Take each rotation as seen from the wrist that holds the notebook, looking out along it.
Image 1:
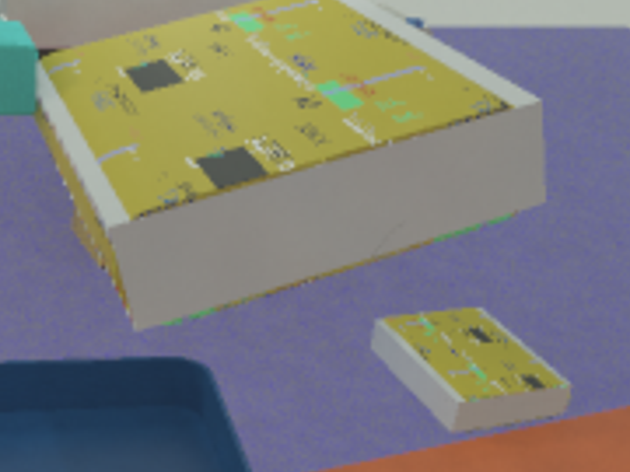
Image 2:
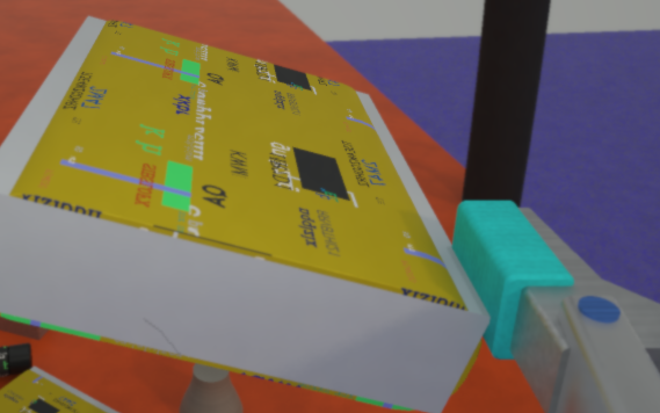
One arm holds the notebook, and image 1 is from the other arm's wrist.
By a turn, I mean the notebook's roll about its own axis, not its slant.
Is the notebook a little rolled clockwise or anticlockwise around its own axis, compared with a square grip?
clockwise
